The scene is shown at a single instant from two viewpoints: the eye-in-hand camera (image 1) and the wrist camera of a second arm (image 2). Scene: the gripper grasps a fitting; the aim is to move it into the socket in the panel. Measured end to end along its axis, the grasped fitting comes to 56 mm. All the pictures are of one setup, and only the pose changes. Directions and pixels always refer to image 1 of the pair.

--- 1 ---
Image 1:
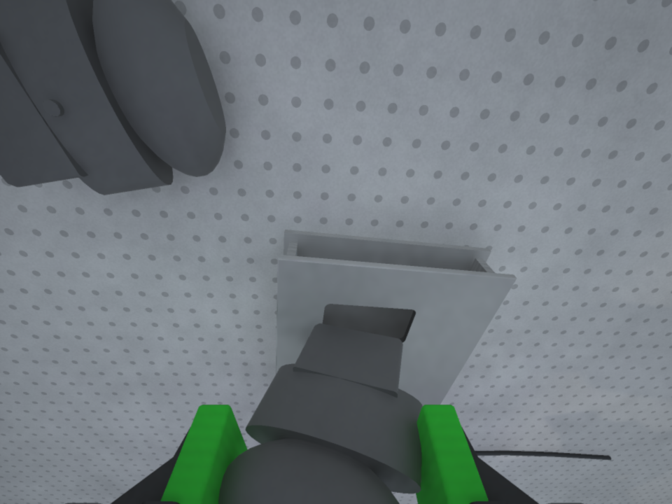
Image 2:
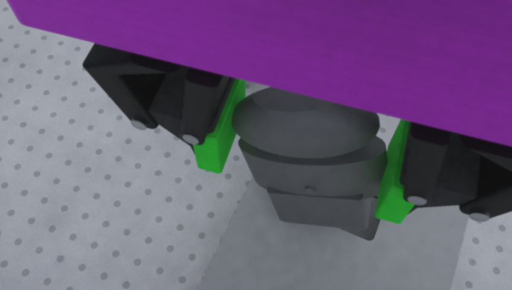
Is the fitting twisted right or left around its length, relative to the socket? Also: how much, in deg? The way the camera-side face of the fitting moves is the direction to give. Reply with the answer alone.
left, 10 deg
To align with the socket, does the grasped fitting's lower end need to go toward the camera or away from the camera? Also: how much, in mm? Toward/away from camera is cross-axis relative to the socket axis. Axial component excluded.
toward, 4 mm
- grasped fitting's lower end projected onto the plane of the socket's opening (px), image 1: (356, 334)
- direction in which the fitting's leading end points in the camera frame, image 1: [0.30, -0.45, 0.84]

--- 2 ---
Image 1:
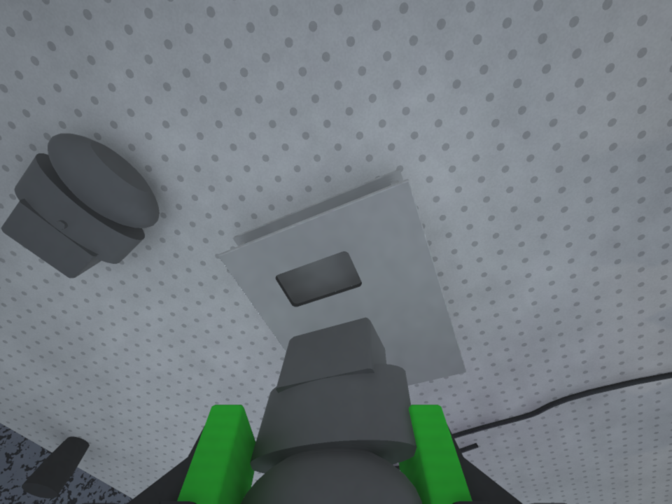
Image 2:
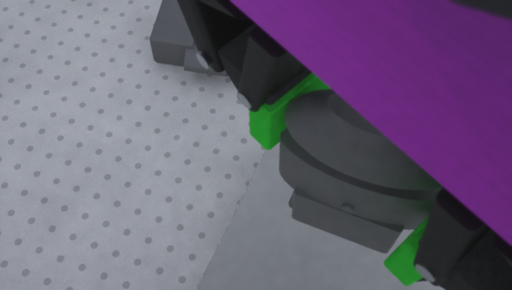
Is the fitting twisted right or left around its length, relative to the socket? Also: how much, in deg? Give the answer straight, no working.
left, 1 deg
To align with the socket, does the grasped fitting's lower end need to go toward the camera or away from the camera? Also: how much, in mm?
toward, 10 mm
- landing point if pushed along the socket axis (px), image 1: (338, 302)
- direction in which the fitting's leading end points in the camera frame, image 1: [0.08, -0.51, 0.86]
